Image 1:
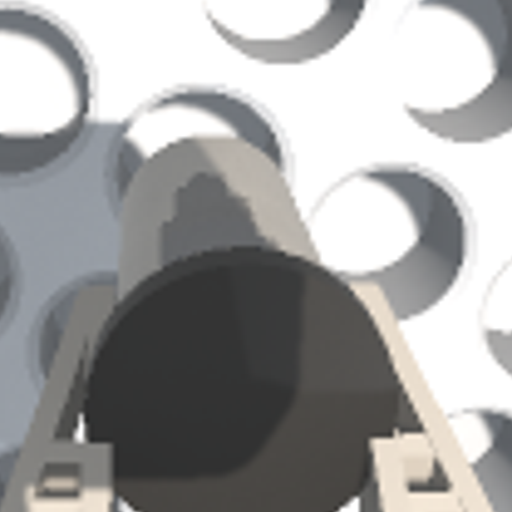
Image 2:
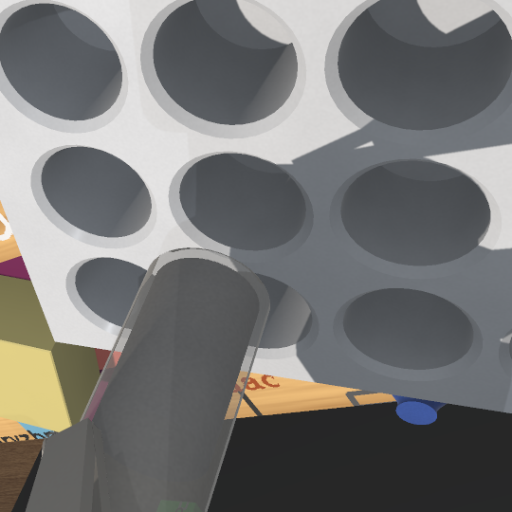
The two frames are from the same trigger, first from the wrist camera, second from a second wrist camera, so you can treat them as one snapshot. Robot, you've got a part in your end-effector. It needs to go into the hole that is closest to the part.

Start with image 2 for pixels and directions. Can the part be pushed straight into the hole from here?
Yes. It's lined up and straight, so push it straight in.

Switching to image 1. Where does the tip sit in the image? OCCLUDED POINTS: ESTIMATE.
(208, 216)

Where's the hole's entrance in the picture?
(200, 175)

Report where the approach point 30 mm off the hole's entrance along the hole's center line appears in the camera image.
(209, 226)

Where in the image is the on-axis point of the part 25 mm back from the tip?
(217, 269)

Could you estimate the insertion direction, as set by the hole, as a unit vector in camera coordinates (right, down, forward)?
[0.00, -0.12, 0.99]

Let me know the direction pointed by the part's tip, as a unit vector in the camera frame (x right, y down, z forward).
[0.00, -0.12, 0.99]

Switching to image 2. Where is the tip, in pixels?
(207, 290)

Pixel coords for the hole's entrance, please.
(238, 210)

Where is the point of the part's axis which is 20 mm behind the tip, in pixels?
(179, 365)

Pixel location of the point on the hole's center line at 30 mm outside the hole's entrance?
(201, 307)

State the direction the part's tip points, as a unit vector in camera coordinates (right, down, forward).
[0.37, -0.71, 0.60]

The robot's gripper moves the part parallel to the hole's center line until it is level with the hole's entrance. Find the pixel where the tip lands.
(238, 210)

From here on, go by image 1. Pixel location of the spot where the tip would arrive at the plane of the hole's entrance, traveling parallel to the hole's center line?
(200, 175)
